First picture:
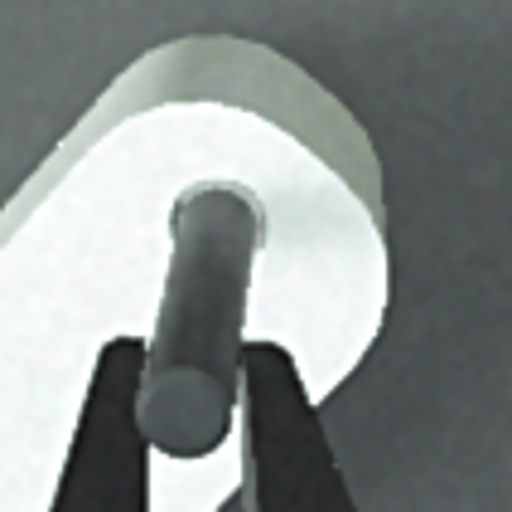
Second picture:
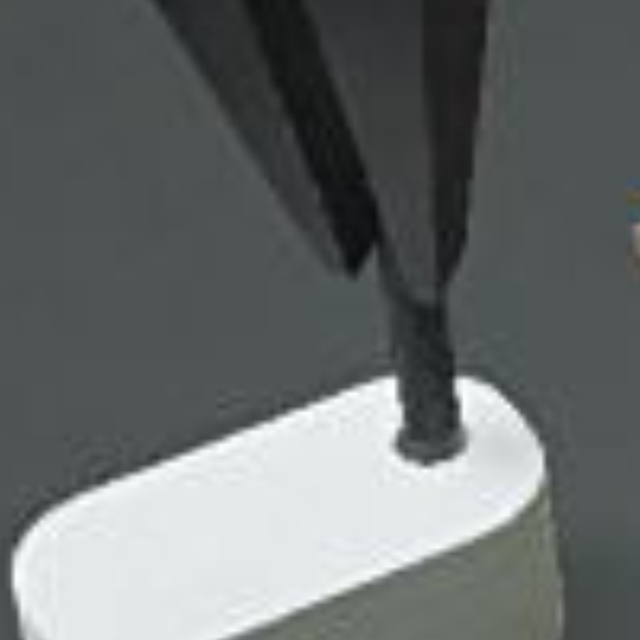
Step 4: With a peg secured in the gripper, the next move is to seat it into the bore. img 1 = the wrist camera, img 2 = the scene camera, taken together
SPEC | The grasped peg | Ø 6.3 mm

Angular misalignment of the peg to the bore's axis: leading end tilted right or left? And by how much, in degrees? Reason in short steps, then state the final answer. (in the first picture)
Leading end at (218, 224)
30 mm back along its center line: (189, 382)
If it were straight, that would be at (190, 383)
The difference has a component of 0.9 px left
At about 15.32 px/mm, that's 0.9 / 15.32 = 0.1 mm
Its back end leans asin(0.1 / 30) = 0° that way
Answer: 0 degrees

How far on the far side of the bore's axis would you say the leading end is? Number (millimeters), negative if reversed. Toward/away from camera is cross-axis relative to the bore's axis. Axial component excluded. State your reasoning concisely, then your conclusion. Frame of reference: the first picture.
The first picture: leading end at (218, 224), bore at (217, 226)
The second picture: leading end at (432, 428), bore at (431, 439)
Let g be the gap along the axis, d the offset away from the first picture's camera, and s the offset to the right in the first picture
s ≈ 0.0 mm
In the first picture it looks -0.2 mm out along the axis: 0.35 g + 0.94 d = -0.2
In the second picture it looks 1.2 mm out along the axis: 0.78 g - 0.5 d - 0.39 s = 1.2
Solving: g = 1.1 mm, d = -0.6 mm
Answer: -0.6
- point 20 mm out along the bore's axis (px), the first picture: (201, 324)
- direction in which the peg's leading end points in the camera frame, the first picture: [0.12, -0.23, 0.97]
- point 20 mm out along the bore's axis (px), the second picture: (409, 283)
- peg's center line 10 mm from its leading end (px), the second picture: (422, 350)
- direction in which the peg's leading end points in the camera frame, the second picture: [0.12, 0.89, 0.44]
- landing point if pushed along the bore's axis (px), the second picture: (433, 436)
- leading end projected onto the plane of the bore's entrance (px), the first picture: (218, 219)

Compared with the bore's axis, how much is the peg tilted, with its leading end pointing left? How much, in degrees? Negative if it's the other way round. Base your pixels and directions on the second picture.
0
